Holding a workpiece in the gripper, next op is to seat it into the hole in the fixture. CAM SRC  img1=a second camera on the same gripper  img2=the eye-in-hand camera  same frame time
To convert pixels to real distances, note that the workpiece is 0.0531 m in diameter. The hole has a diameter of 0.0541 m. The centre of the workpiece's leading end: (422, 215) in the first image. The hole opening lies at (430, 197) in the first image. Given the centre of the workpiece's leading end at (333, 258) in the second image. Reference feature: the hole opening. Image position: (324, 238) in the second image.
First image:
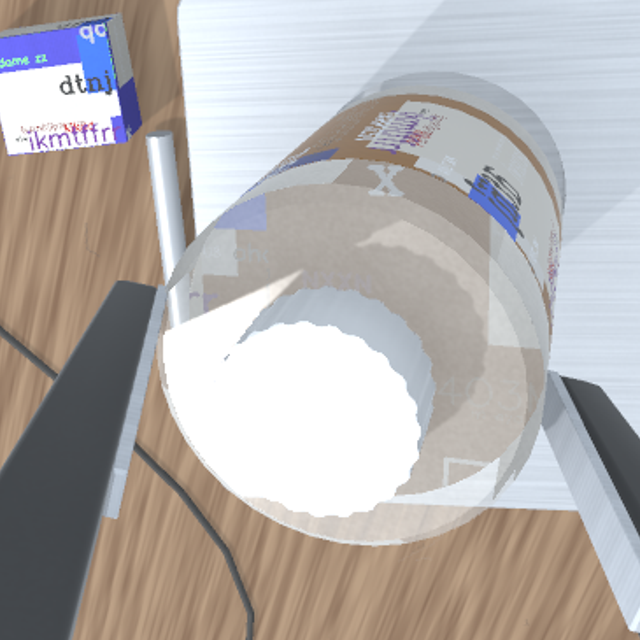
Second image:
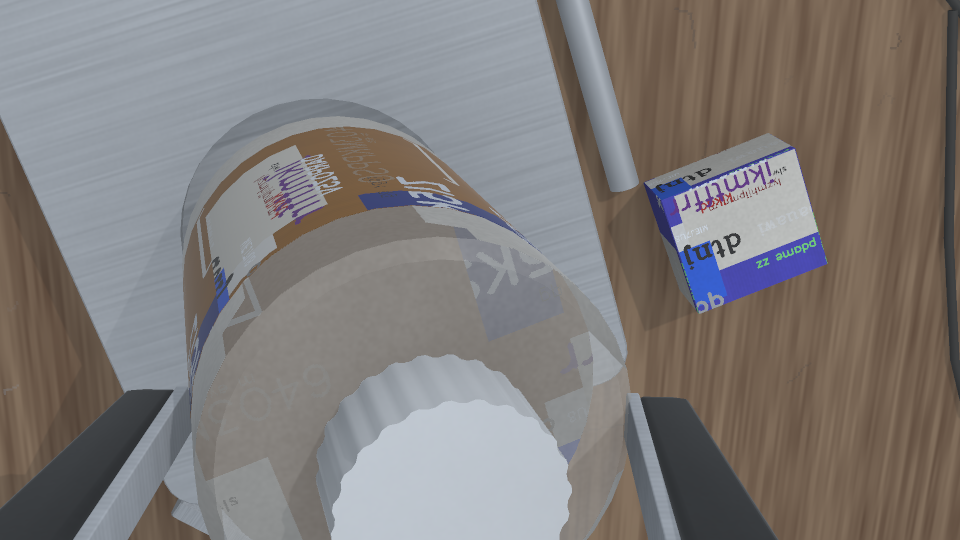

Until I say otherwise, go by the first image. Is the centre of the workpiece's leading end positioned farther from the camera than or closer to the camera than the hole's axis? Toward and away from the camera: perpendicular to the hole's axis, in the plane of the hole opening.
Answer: Closer
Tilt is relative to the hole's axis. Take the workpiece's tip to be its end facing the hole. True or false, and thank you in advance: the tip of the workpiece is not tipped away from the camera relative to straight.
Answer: False
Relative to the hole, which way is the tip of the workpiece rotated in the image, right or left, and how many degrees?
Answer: Right, 10 degrees
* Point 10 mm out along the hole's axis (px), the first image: (432, 214)
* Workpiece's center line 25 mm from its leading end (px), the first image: (400, 255)
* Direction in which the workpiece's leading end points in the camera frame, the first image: [0.35, -0.29, 0.89]
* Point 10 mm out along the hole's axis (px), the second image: (321, 254)
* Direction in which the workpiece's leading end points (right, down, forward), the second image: [-0.27, -0.32, 0.91]
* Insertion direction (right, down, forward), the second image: [-0.10, -0.32, 0.94]
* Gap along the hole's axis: 13 mm
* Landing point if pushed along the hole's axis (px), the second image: (335, 238)
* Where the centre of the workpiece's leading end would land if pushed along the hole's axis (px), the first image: (420, 194)
